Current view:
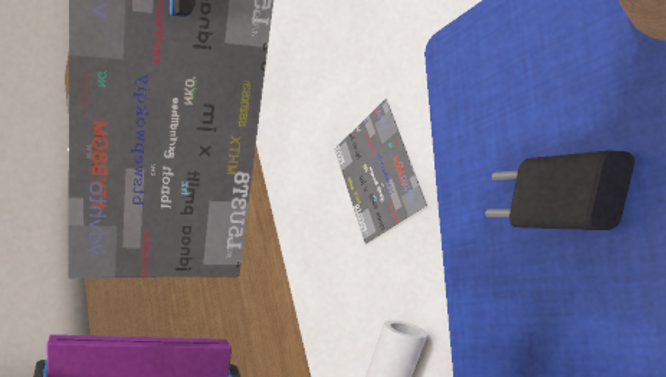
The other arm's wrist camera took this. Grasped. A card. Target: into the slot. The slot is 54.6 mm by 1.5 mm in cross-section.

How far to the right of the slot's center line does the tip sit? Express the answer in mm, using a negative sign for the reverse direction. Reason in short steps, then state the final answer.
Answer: Tip at [156, 277], slot at [139, 340]
Gap along the axis ≈ 24.0 mm
Pushed straight in, it lands at [151, 348]
Its miss has a component of 12.6 px to the right
Scale that way ≈ 3.04 px/mm
Offset = 12.6 / 3.04 = 4.1 mm
Answer: 4.1

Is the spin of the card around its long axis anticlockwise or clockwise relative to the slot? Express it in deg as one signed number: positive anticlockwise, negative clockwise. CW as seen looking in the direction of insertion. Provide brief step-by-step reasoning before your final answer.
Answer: Across its tip, its midline runs from [72, 277] to [234, 276]
Matched to the slot, that would run from [72, 274] to [239, 279]
So it's rolled about 9° anticlockwise
Answer: 9

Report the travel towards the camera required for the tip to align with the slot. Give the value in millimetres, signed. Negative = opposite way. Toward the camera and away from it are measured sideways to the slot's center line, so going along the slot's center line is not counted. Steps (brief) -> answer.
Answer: Tip at [156, 277], slot at [139, 340]
Gap along the axis ≈ 24.0 mm
Pushed straight in, it lands at [151, 348]
Its miss has a component of 6.7 px nearer to the camera
Scale that way ≈ 1.25 px/mm
Offset = 6.7 / 1.25 = 5.4 mm
Answer: -5.4

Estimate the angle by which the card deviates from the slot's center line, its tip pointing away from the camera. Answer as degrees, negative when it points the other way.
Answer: -2
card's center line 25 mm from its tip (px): [162, 193]
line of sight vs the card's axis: 76 degrees
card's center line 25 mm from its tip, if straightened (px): [162, 193]
